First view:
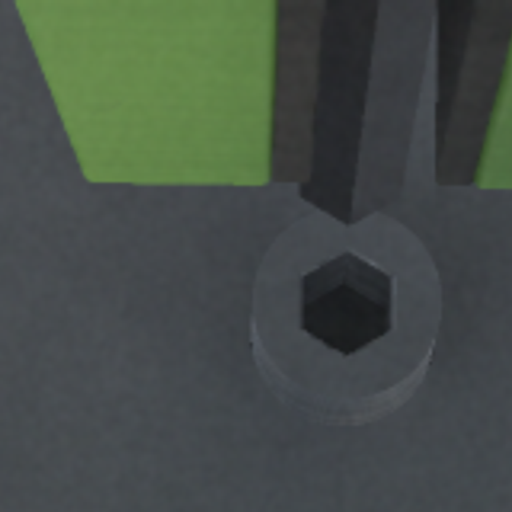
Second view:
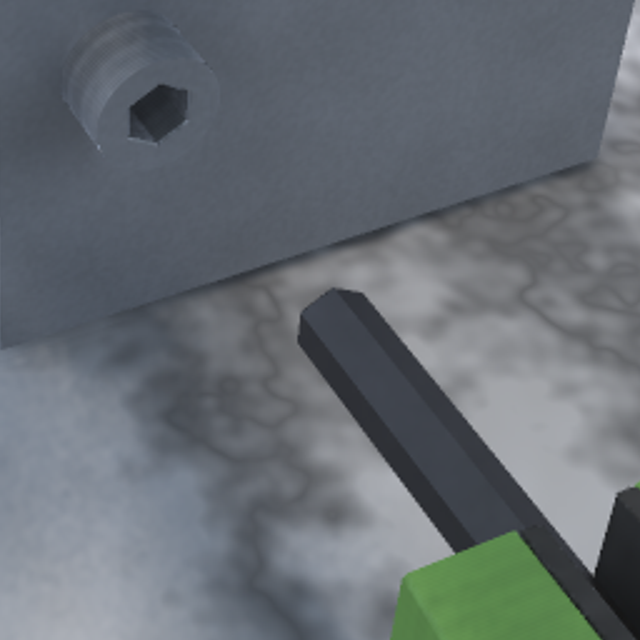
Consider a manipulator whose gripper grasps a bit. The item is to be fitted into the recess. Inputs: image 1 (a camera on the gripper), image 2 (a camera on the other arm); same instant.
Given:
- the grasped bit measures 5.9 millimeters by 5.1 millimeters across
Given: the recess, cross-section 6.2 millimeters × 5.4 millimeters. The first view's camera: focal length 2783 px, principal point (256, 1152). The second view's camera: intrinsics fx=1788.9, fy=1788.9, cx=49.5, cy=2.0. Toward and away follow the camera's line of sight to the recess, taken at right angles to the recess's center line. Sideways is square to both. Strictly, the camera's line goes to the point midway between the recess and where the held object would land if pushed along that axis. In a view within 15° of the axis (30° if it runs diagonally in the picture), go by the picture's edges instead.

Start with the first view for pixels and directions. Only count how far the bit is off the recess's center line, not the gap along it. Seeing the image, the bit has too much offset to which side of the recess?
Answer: The left
